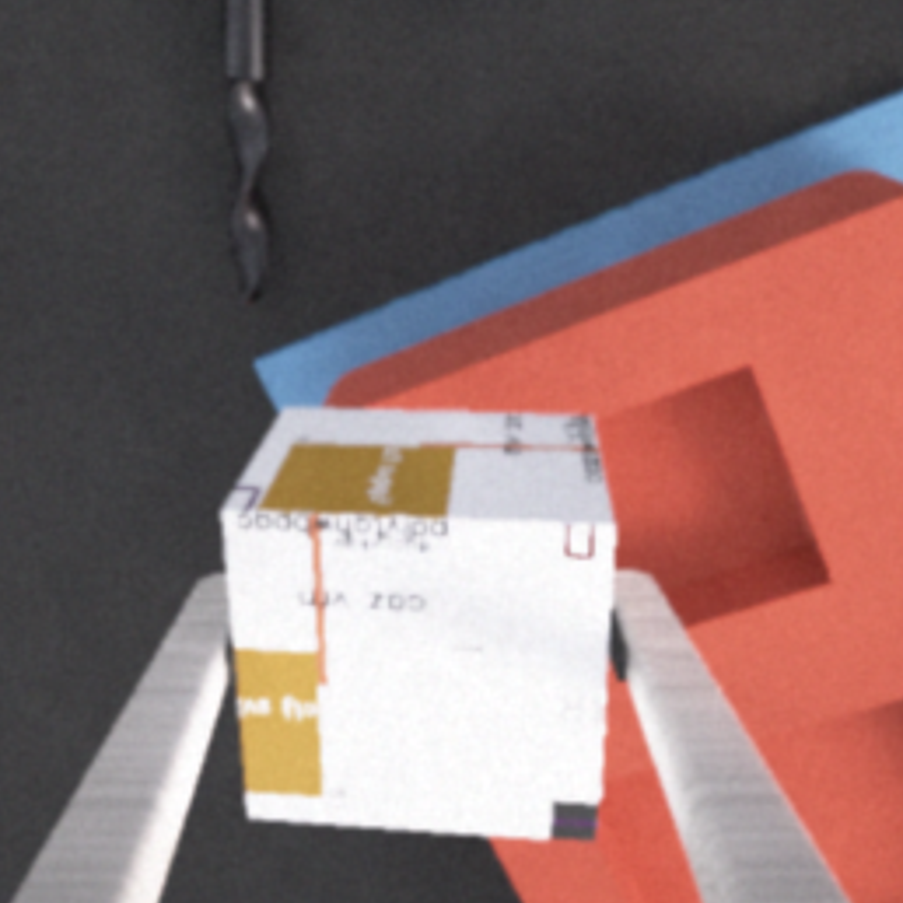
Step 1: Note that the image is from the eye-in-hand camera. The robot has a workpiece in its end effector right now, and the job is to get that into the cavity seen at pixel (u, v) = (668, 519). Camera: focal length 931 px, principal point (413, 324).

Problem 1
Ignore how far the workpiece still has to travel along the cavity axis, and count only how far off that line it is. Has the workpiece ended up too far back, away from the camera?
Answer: No

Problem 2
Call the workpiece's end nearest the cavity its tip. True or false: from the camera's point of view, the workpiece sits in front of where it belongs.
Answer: True

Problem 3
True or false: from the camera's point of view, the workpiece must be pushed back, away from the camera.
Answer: True

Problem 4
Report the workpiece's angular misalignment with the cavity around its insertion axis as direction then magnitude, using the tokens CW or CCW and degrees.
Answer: CW 24

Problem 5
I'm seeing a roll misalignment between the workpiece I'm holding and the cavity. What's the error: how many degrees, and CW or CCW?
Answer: 24° CW

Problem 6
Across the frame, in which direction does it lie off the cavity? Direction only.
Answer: left

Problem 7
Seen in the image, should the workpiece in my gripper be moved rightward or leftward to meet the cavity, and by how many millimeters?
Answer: Rightward, 36.5 mm
